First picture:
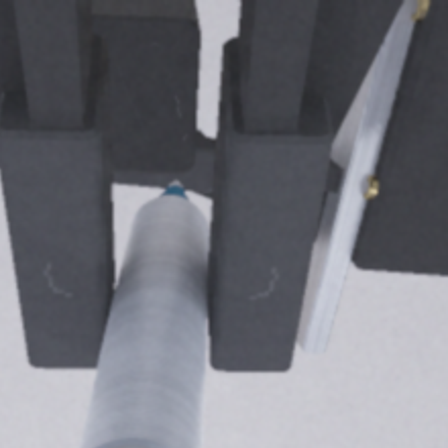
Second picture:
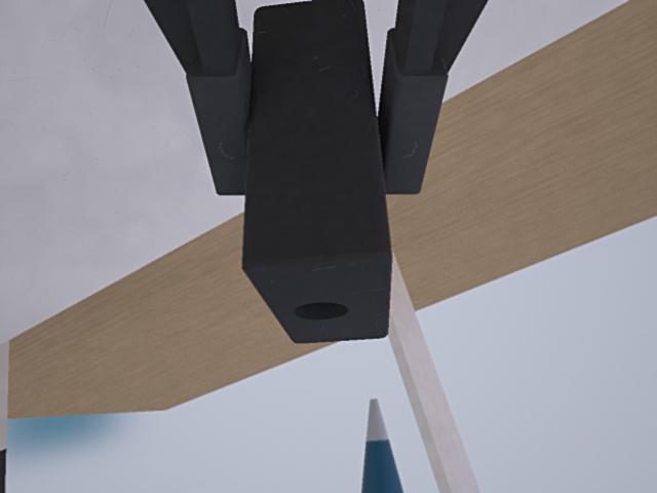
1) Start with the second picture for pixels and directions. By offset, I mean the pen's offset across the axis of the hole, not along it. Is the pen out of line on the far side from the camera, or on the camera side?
On the camera side, 22 mm.
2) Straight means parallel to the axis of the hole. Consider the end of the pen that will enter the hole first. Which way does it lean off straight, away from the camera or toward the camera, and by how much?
Toward the camera, 3°
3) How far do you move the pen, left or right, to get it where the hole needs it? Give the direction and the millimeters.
8 mm left
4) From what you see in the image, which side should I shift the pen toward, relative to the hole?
The left
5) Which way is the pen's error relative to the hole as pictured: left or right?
Right
